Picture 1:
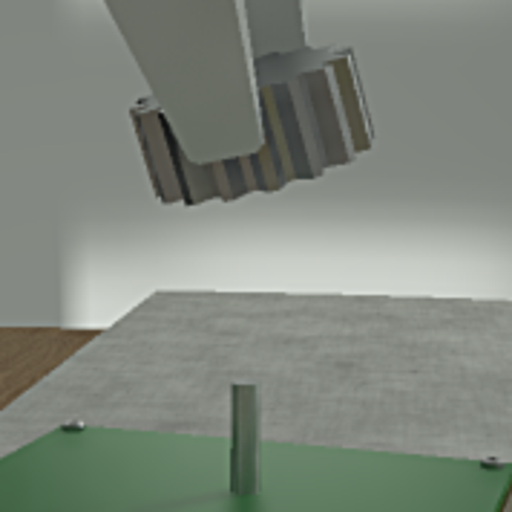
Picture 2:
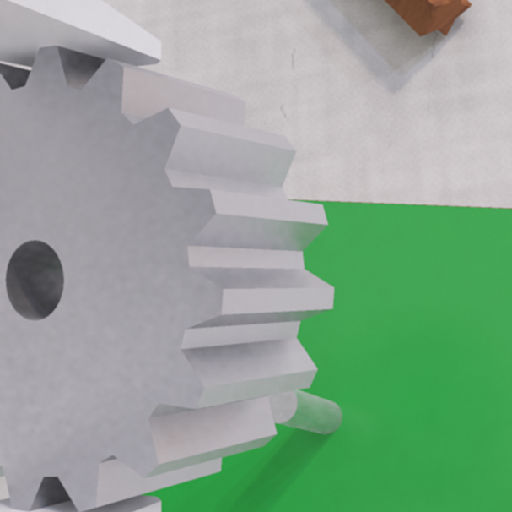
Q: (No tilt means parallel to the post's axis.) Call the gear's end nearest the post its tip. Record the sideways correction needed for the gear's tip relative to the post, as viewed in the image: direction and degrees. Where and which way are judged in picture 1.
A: Left, 14.9°
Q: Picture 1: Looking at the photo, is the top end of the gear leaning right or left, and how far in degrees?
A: Left, 14.9°
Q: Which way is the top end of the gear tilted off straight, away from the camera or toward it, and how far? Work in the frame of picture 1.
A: Toward the camera, 10.0 degrees
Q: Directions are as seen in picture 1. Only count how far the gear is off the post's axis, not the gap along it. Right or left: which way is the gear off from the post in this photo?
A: It's off to the right.
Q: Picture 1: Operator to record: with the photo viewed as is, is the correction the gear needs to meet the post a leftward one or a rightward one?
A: Leftward
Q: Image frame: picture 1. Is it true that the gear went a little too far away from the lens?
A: Yes
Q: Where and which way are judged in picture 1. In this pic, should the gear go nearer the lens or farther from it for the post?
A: Nearer
